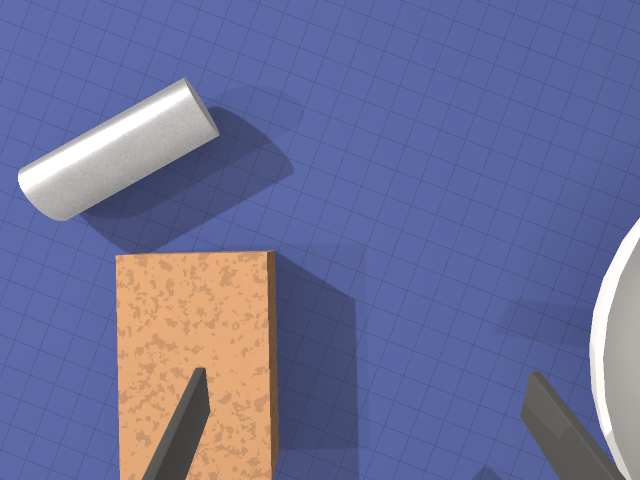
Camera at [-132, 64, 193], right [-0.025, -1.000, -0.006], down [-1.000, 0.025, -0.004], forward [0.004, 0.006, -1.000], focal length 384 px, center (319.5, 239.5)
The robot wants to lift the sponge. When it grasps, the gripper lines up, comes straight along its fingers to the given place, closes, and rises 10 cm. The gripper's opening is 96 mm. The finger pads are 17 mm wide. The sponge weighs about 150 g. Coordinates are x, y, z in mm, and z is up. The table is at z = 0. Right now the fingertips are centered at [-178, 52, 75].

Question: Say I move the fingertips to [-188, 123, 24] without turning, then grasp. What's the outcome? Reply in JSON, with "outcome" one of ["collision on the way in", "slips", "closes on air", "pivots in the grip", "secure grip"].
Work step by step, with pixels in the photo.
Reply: Open fingertips: [83, 369] and [300, 372]
Their height above the table: 24 mm
Way in: clear.
The fingers overlap it by 8 mm from their tips.
Width at the pads: 64 mm
Once gripped, the pads press on it head-on.
Weight: about 150 g
Center of mass: [203, 360]
The pads can hold that.
Answer: {"outcome": "secure grip"}

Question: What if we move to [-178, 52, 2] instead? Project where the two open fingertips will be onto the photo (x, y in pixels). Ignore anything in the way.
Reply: [252, 332] and [446, 334]

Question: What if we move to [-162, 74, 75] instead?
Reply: [135, 338] and [449, 342]

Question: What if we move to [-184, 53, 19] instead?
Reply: [243, 353] and [455, 356]
